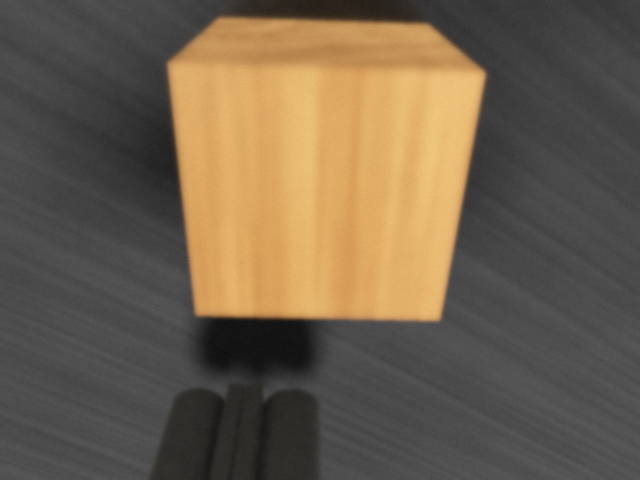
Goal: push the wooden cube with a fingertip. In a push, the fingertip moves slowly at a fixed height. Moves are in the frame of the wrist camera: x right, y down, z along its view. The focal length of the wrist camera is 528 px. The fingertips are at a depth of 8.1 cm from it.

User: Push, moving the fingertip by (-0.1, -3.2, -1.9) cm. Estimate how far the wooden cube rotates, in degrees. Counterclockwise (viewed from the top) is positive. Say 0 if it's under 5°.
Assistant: -21

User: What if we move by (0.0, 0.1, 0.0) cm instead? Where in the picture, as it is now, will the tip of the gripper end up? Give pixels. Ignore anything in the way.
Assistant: (248, 417)
